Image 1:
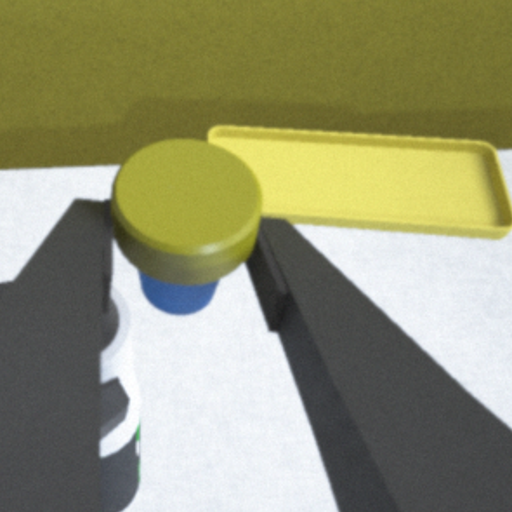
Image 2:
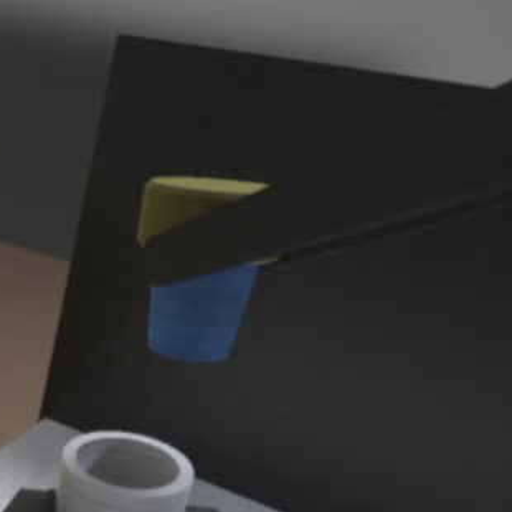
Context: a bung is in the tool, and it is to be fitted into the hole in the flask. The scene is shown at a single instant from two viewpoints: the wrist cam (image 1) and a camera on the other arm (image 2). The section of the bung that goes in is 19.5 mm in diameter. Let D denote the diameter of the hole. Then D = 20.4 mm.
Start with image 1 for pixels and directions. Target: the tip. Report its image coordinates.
[177, 282]

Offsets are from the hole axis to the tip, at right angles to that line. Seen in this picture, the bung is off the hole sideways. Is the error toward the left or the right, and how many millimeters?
Toward the right, 23.0 mm

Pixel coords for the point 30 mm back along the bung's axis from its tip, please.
[185, 193]

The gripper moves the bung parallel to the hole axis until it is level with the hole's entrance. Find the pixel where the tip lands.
[174, 320]

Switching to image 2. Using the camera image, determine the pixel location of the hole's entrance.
[127, 461]

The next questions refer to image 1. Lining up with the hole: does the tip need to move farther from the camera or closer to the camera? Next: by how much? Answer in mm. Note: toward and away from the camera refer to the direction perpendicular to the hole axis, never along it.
farther, 0.5 mm

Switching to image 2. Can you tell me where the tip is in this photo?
[187, 348]

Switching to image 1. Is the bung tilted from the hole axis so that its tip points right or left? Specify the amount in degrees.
0°

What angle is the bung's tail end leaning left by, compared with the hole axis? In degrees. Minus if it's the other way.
0

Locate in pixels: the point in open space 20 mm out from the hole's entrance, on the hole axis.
[70, 275]

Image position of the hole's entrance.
[77, 319]

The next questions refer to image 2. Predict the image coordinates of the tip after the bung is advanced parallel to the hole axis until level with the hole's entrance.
[170, 422]

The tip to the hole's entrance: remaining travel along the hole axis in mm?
17.2 mm

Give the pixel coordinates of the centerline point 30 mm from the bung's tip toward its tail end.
[219, 192]

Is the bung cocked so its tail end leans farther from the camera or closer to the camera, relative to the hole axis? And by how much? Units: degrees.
farther, 1°
